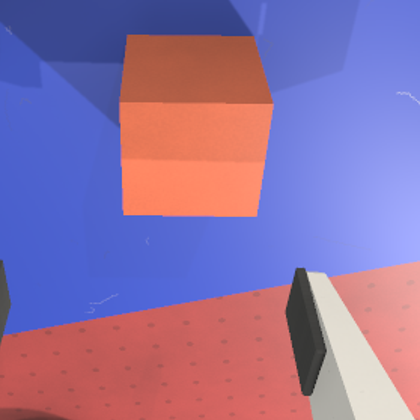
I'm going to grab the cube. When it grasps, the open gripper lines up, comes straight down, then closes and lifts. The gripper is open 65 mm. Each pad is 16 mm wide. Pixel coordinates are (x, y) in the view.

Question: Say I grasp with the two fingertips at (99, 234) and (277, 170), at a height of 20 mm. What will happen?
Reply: A finger catches its edge, and pushes it aside.
